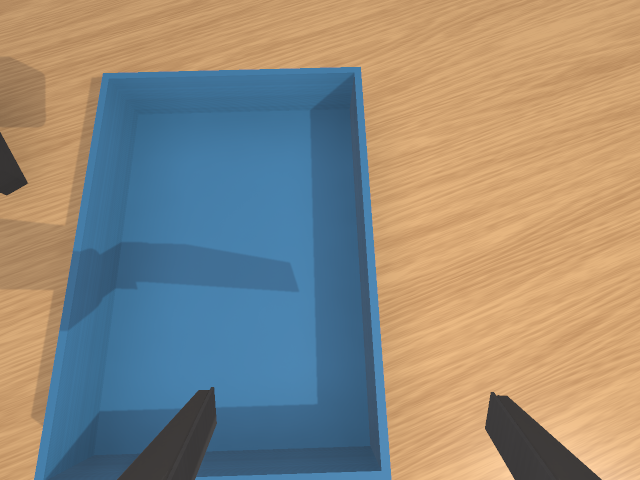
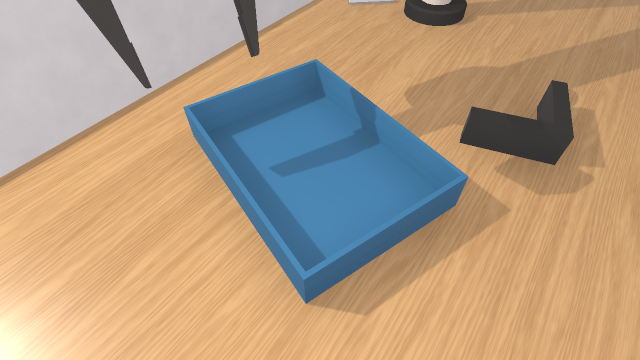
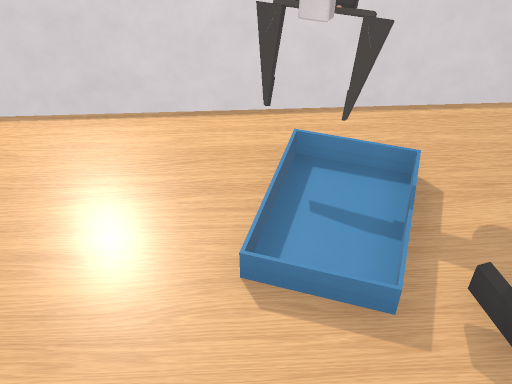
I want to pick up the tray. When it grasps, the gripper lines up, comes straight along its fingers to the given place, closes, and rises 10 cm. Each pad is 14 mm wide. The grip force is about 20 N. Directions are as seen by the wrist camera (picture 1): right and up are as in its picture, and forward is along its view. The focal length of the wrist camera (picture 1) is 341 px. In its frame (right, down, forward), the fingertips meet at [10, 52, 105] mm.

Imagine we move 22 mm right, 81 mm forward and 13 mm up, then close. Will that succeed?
Yes

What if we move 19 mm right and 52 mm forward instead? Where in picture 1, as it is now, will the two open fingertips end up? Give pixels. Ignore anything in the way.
[291, 350] and [473, 353]

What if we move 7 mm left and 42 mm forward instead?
[229, 358] and [423, 361]

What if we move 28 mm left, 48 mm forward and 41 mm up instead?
[186, 263] and [373, 266]

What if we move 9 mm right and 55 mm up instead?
[246, 227] and [517, 231]
